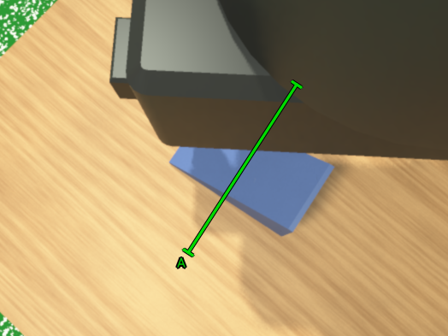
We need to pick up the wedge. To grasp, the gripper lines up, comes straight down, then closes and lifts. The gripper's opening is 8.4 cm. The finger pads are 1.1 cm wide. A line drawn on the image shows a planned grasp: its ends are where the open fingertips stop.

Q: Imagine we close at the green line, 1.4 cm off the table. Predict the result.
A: It's held firmly, and lifts cleanly.
